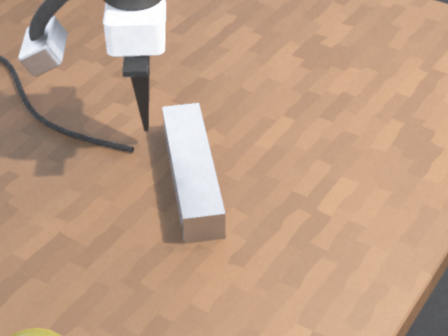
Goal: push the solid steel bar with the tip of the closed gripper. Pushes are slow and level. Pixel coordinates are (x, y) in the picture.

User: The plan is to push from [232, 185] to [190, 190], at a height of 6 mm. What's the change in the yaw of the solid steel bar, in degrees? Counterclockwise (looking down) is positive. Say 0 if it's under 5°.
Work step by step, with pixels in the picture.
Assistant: In the picture, it goes mostly left.
The center of mass is at [192, 168]. Projected to the push's height, it's at [192, 176].
The push's line passes below the center of mass.
Pushing left, below the center of mass, turns it clockwise.
Answer: -17
